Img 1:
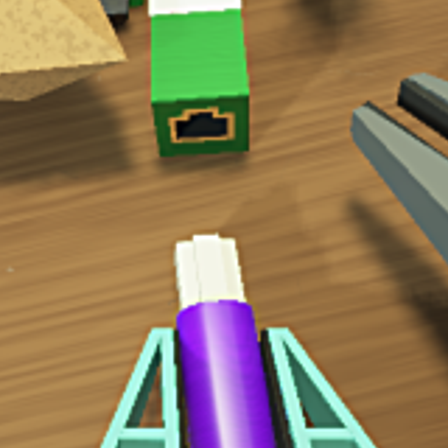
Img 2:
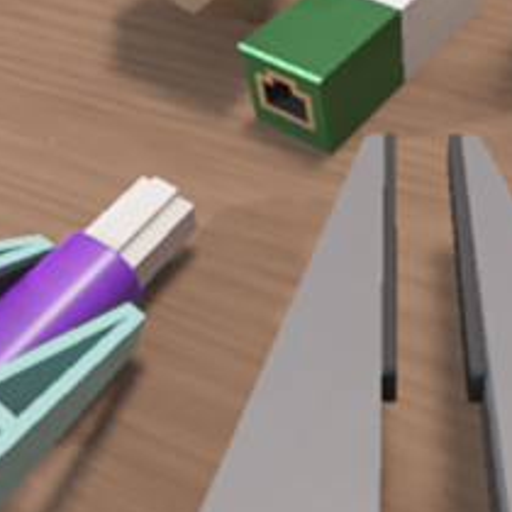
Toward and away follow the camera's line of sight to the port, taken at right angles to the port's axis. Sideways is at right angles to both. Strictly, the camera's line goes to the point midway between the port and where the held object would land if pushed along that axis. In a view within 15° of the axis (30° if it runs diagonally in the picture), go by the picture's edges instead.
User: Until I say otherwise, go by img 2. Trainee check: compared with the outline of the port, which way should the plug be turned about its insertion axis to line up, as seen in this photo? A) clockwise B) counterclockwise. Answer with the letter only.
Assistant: B

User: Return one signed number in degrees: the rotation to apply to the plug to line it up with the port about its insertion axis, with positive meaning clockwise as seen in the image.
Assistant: -6

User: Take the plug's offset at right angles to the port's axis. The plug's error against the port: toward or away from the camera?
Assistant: Away

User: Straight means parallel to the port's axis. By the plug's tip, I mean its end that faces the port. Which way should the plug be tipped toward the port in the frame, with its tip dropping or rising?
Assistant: dropping

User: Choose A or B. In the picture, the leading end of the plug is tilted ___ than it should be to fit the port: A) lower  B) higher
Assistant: B

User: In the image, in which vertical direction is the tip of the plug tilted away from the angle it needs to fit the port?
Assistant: Up

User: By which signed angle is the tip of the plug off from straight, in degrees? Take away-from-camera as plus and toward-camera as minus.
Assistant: +4°
